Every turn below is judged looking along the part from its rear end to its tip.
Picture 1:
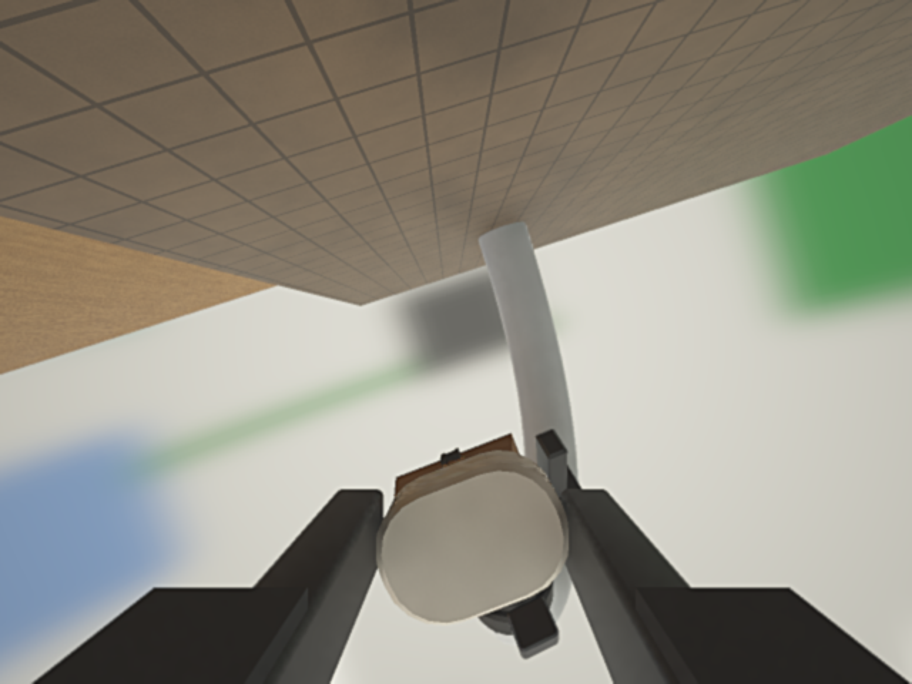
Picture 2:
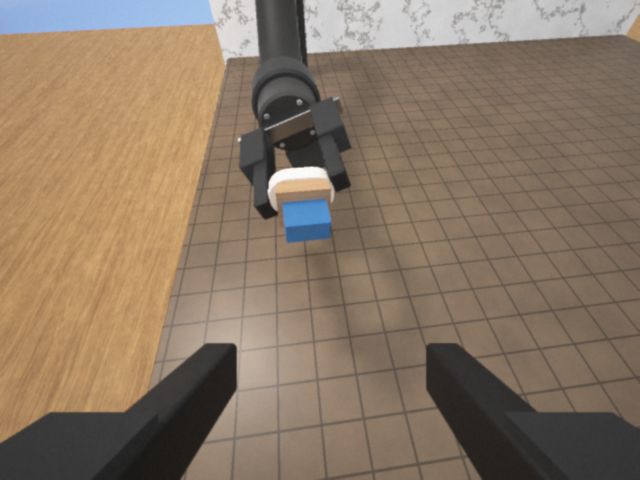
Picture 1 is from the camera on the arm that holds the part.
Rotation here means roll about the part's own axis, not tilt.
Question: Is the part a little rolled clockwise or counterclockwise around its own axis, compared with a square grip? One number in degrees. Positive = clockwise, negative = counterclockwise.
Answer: -21
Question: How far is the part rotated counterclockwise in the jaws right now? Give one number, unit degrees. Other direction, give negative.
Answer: 21
